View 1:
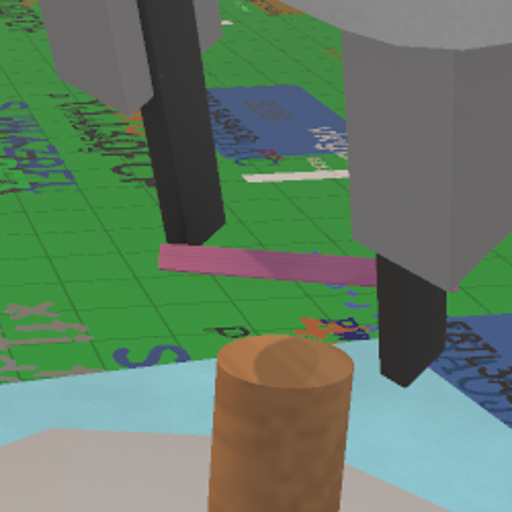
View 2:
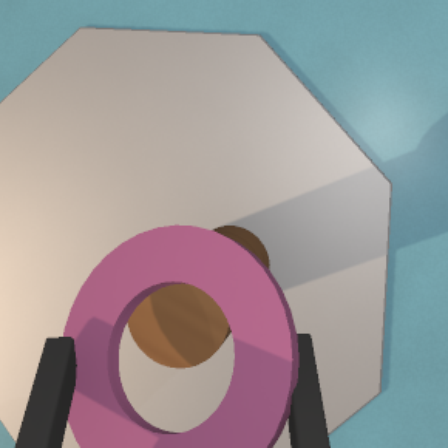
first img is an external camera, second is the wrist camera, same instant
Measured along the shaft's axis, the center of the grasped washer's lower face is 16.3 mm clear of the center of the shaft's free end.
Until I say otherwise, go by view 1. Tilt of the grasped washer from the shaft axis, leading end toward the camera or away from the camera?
toward
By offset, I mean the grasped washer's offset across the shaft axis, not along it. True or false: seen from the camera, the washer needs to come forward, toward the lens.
False
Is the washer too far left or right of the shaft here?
right
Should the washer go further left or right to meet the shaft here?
left
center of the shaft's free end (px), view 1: (284, 360)
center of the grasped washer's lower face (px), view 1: (304, 280)
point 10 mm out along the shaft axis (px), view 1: (289, 304)
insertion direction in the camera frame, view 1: [0.02, 0.90, 0.43]
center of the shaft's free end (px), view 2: (176, 312)
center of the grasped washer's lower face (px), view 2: (178, 355)
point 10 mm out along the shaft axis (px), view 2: (162, 325)
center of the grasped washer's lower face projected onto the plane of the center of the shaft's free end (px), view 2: (200, 331)
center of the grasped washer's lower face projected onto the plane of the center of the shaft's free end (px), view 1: (296, 375)
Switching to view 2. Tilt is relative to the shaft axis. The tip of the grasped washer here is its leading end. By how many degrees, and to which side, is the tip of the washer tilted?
11° to the right
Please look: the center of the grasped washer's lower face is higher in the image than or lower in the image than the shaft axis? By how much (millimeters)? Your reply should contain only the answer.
lower, 3 mm
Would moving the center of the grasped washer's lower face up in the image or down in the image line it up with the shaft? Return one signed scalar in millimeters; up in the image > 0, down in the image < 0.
3
